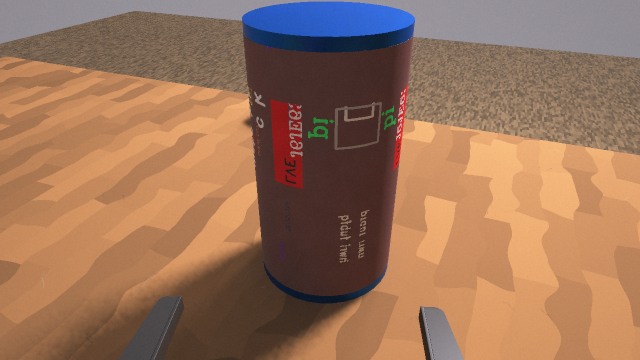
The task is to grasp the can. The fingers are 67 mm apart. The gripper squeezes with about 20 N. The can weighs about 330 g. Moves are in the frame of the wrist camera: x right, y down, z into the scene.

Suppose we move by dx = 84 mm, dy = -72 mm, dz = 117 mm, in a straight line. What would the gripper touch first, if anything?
The can

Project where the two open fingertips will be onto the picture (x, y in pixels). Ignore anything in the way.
[400, 113] and [522, 116]

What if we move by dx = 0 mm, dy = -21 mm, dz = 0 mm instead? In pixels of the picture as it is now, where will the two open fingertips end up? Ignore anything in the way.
[183, 228] and [419, 236]

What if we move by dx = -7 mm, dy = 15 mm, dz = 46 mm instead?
[203, 307] and [374, 314]

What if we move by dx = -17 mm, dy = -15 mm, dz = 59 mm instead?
[187, 227] and [345, 232]

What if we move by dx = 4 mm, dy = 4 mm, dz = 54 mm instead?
[234, 275] and [397, 281]

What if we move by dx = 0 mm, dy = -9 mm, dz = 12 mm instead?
[195, 261] and [410, 269]

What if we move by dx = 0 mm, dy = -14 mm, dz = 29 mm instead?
[209, 239] and [400, 246]
